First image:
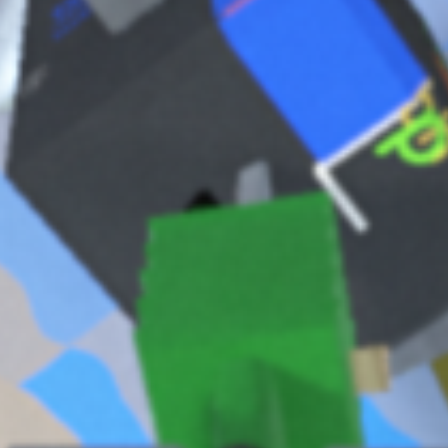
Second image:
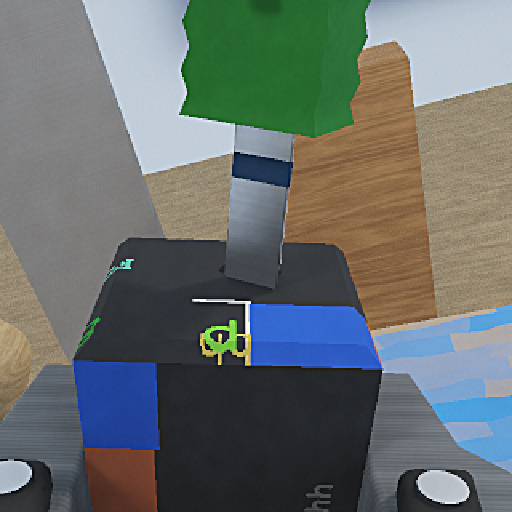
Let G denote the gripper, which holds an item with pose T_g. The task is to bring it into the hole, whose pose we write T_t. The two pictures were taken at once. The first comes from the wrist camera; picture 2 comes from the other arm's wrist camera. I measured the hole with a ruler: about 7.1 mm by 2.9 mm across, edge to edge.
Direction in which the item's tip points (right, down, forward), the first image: [-0.01, -0.53, 0.85]
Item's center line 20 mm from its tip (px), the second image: (273, 77)

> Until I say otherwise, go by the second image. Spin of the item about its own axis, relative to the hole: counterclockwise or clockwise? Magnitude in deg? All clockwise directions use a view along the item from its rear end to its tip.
Clockwise, 26°

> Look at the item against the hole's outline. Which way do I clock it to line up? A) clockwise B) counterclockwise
B
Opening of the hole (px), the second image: (250, 268)
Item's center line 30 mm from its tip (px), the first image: (256, 411)
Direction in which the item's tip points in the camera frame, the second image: [-0.09, 0.86, 0.51]

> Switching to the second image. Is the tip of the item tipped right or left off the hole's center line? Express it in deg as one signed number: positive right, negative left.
-3
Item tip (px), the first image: (258, 203)
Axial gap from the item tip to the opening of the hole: 0.3 mm

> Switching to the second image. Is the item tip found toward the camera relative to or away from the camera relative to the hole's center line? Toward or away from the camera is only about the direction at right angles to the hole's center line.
Toward
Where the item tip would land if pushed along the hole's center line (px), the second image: (253, 282)
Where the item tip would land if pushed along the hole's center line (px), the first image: (257, 202)
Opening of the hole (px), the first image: (219, 233)
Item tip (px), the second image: (253, 279)

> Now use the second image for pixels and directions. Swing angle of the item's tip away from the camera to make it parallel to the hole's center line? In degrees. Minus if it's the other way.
4

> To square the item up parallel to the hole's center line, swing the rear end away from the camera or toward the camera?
Toward

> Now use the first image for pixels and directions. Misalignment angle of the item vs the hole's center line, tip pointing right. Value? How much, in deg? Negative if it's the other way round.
4

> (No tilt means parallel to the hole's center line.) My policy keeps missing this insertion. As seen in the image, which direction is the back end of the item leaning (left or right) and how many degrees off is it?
Left, 4 degrees

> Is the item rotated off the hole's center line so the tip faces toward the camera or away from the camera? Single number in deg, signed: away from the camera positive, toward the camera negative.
1

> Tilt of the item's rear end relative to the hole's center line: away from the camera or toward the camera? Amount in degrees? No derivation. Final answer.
Toward, 1°
